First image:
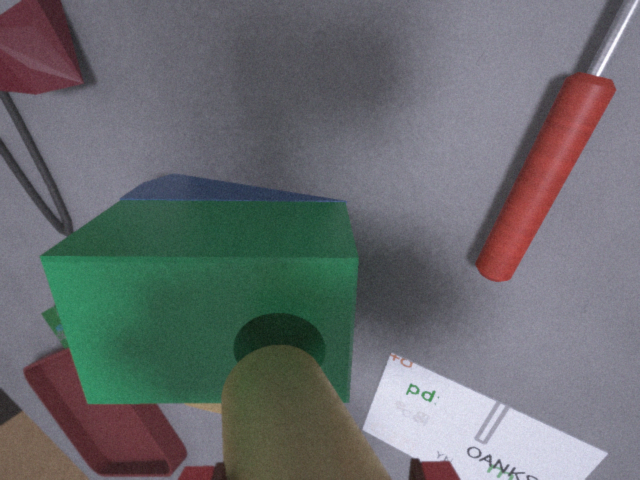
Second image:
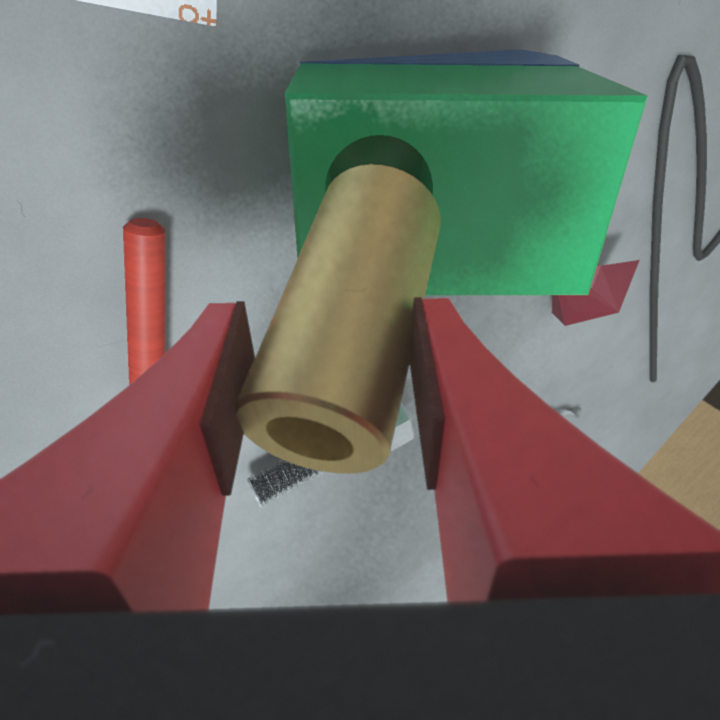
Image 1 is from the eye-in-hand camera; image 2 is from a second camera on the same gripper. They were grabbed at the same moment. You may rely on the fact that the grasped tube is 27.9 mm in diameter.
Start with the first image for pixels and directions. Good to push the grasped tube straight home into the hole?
Not yet. Swing the grasped tube's rear end 12° left and 20° farther from the camera, pivoting on its leading end. Then slide it straight in.
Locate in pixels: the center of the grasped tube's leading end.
[275, 395]
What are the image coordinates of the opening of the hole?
[279, 351]
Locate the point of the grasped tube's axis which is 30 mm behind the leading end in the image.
[298, 471]
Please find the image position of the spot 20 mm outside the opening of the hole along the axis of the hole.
[273, 403]
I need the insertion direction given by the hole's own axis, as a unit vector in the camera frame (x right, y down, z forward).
[-0.02, -0.42, 0.91]
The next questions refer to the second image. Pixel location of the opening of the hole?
[378, 192]
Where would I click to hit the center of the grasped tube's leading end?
[381, 217]
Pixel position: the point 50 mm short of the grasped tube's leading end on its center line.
[323, 396]
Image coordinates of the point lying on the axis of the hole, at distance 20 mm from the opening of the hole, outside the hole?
[382, 221]
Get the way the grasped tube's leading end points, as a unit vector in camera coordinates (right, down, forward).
[0.22, -0.80, 0.56]
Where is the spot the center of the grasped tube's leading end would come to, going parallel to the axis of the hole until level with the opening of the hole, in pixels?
[378, 191]
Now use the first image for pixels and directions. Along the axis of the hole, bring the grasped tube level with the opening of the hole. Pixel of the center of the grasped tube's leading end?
[280, 351]
